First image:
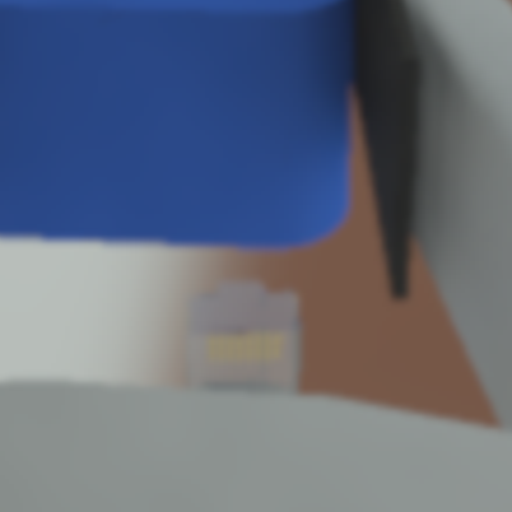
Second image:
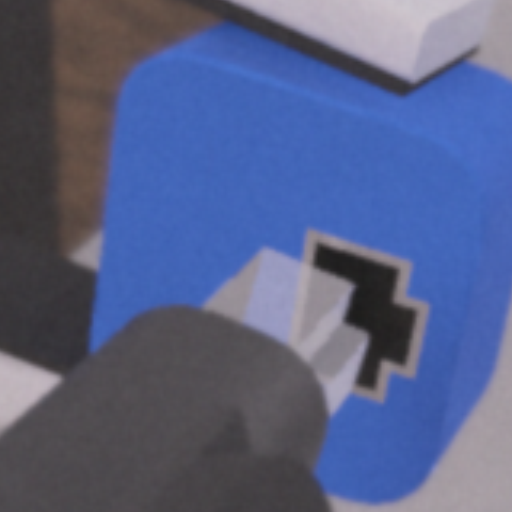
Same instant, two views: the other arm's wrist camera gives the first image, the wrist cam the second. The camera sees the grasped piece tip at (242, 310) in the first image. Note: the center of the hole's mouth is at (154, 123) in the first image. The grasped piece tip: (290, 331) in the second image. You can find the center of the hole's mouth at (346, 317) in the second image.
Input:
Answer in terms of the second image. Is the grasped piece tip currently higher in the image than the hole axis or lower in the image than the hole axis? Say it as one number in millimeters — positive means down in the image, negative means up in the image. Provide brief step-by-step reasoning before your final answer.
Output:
Tip at (290, 331), hole at (346, 317)
Gap along the axis ≈ 23.5 mm
Pushed straight in, it lands at (385, 236)
Its miss has a component of 82.7 px up in the image
Scale that way ≈ 11.04 px/mm
Offset = 82.7 / 11.04 = 7.5 mm
=> -7.5
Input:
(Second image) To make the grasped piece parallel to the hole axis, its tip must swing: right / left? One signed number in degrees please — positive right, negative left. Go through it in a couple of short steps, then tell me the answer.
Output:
Tip at (290, 331)
10 mm back along its center line: (242, 383)
If it were straight, that would be at (239, 381)
The difference has a component of 2.2 px right
At about 14.23 px/mm, that's 2.2 / 14.23 = 0.2 mm
Its tail end leans asin(0.2 / 10) = 1° that way, so its tip points left
=> 1
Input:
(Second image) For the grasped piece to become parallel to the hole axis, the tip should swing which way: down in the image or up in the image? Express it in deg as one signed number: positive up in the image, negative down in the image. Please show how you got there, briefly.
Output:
Tip at (290, 331)
10 mm back along its center line: (242, 383)
If it were straight, that would be at (239, 381)
The difference has a component of 2.2 px down in the image
At about 13.59 px/mm, that's 2.2 / 13.59 = 0.2 mm
Its tail end leans asin(0.2 / 10) = 1° that way, so its tip points up in the image
=> -1
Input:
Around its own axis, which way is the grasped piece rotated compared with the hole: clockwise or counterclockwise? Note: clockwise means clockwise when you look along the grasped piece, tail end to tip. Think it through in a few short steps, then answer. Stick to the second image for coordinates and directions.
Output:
Across its tip, its midline runs from (231, 307) to (347, 355)
Matched to the hole, that would run from (230, 313) to (348, 349)
So it's rolled about 6° clockwise
=> clockwise
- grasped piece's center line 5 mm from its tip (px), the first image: (242, 348)
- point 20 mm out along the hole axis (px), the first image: (158, 290)
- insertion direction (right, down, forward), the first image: [-0.02, -0.90, -0.43]
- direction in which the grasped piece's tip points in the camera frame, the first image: [-0.01, -0.89, -0.45]
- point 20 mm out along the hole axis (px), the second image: (265, 405)
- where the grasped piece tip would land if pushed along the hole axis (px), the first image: (243, 116)
